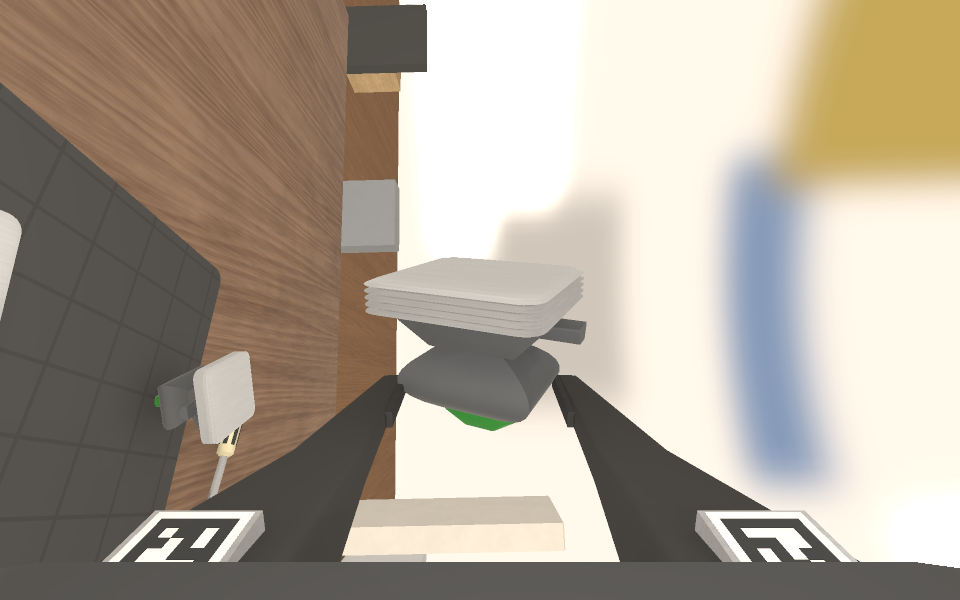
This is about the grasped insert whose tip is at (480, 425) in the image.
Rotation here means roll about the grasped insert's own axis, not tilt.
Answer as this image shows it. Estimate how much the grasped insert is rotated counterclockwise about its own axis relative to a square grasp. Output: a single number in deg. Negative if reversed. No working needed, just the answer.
-25
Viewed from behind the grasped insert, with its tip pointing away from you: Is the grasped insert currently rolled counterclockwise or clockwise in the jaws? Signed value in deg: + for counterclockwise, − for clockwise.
-25
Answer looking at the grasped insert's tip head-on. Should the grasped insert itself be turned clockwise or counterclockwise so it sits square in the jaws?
clockwise
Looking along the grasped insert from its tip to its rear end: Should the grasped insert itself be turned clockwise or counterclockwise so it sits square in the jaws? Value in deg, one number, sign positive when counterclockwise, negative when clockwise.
-25
